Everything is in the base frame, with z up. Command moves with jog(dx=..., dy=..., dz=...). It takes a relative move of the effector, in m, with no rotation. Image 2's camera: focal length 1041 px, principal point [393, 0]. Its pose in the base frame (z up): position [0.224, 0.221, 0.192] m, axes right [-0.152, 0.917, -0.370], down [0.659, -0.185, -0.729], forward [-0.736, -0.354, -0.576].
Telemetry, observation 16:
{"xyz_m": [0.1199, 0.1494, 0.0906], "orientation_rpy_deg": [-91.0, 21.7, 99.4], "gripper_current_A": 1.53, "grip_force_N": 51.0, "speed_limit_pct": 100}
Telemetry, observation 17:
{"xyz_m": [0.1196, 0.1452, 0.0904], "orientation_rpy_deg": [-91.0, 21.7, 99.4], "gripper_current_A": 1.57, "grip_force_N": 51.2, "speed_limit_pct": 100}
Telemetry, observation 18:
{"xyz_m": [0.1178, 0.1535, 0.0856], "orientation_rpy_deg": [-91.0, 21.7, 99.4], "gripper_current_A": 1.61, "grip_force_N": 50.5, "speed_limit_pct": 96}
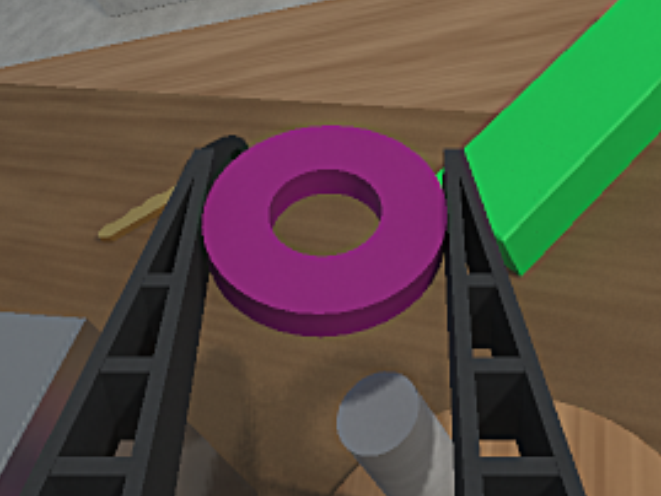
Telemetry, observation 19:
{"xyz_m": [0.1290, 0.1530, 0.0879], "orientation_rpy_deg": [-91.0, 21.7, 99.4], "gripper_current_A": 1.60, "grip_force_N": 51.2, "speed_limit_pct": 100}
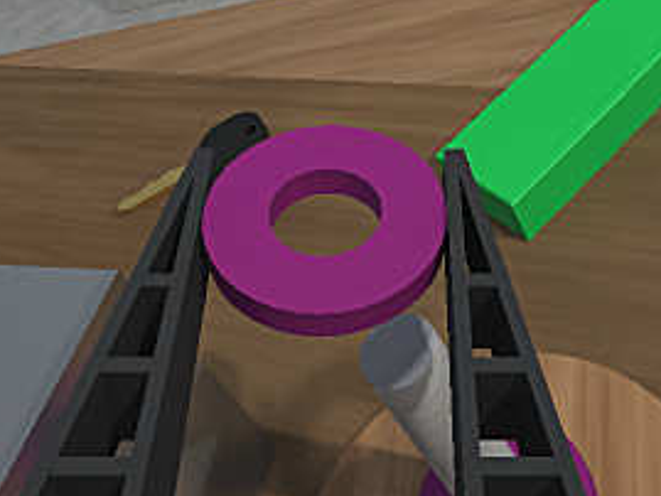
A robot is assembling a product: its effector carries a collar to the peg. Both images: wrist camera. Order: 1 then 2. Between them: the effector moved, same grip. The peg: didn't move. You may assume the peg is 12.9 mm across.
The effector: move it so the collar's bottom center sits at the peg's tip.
jog(dx=0.0018, dy=0.0003, dz=-0.0271)
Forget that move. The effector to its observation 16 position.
jog(dx=-0.0091, dy=-0.0036, dz=0.0027)
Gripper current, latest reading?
1.60 A
